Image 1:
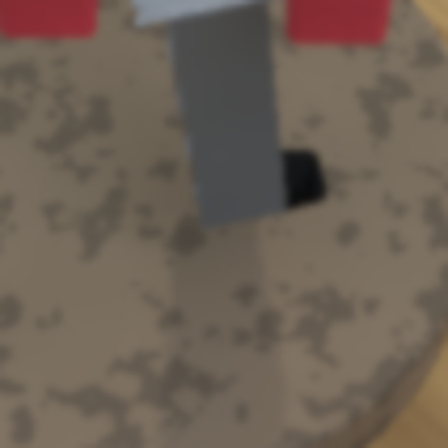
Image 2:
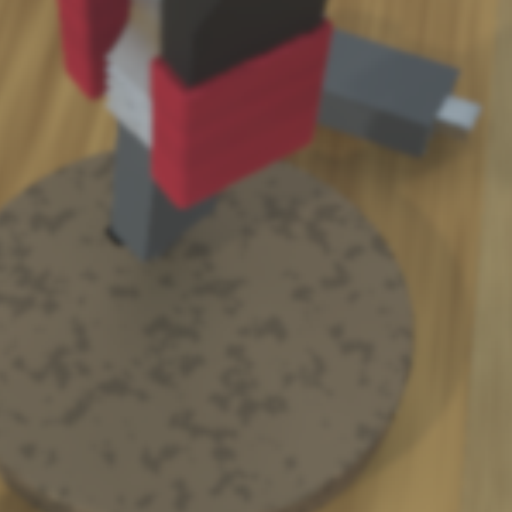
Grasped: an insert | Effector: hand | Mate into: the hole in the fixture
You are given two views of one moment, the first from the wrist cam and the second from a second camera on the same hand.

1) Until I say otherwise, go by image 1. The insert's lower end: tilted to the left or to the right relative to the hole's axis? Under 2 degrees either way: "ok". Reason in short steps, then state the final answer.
Lower end at (235, 195)
20 mm back along its center line: (217, 58)
If it were straight, that would be at (251, 56)
The difference has a component of 32.7 px to the left
At about 10.83 px/mm, that's 32.7 / 10.83 = 3.0 mm
Its upper end leans asin(3.0 / 20) = 9° that way, so its lower end points to the right
=> right
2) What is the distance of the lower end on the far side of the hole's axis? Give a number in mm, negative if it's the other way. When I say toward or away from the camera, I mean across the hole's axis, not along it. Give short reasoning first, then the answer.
Image 1: lower end at (235, 195), hole at (299, 177)
Image 2: lower end at (160, 242), hole at (125, 228)
Let g be the gap along the axis, d the offset away from image 1's camera, and s the offset to the right in image 1
s ≈ -6.3 mm
In image 1 it looks -2.6 mm out along the axis: 0.63 g + 0.78 d + 0.02 s = -2.6
In image 2 it looks -2.7 mm out along the axis: 0.66 g - 0.29 d + 0.69 s = -2.7
Solving: g = 0.8 mm, d = -3.8 mm
=> -3.8
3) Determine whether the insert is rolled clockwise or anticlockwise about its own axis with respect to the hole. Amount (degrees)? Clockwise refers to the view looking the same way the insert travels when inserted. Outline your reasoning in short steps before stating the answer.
Across its lower end, its midline runs from (214, 199) to (256, 190)
Matched to the hole, that would run from (214, 199) to (255, 190)
So it's rolled about 1° clockwise
=> clockwise, 1 degree
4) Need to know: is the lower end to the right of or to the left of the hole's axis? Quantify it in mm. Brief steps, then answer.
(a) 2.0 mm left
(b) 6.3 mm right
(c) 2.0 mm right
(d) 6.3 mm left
Lower end at (235, 195), hole at (299, 177)
Gap along the axis ≈ 0.8 mm
Pushed straight in, it lands at (234, 199)
Its miss has a component of 60.9 px to the left
Scale that way ≈ 9.65 px/mm
Offset = 60.9 / 9.65 = 6.3 mm
=> d
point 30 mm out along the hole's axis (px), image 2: (117, 95)
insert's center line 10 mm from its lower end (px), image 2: (165, 208)
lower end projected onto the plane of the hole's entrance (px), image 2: (160, 245)
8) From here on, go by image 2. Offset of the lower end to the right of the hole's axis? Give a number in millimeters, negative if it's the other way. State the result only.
6.1
